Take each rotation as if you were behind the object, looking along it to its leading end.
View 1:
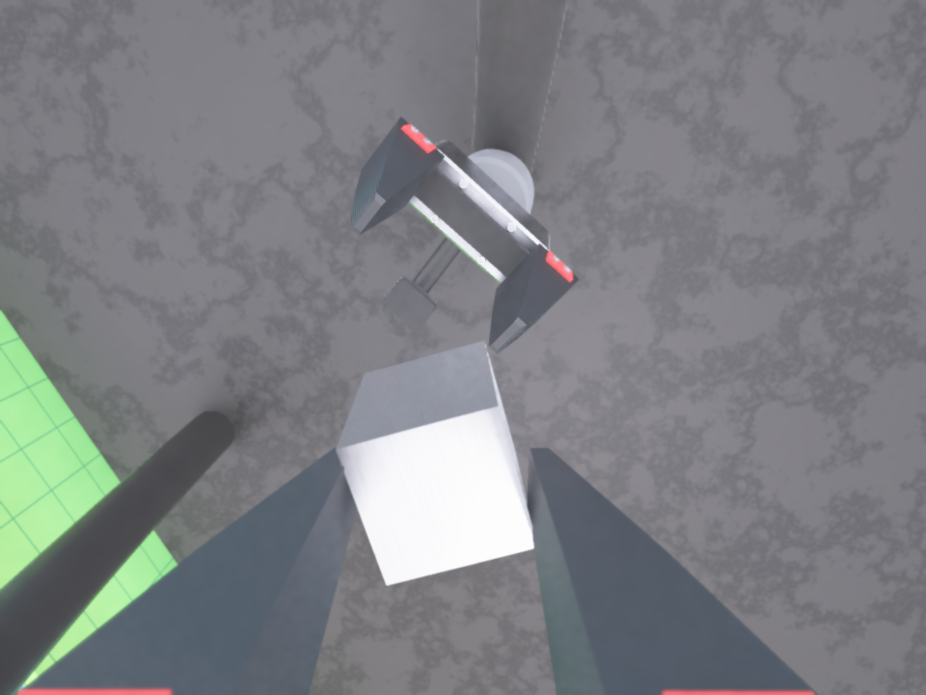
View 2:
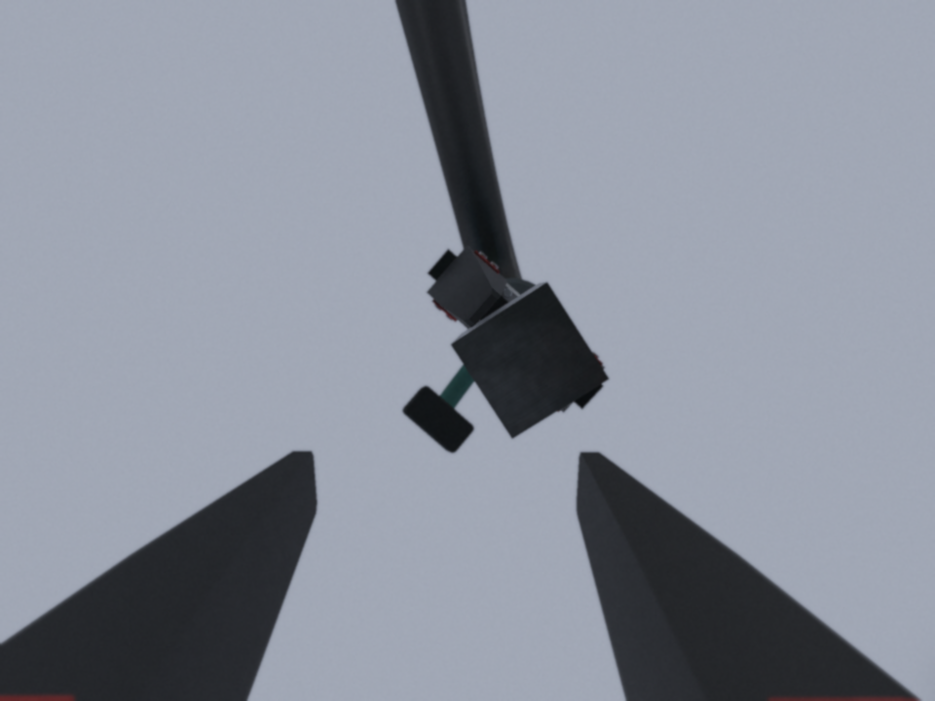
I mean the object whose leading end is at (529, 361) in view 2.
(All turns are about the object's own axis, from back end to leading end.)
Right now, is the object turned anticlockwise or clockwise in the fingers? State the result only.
Anticlockwise

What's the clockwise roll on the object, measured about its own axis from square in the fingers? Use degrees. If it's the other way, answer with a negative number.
-15.7
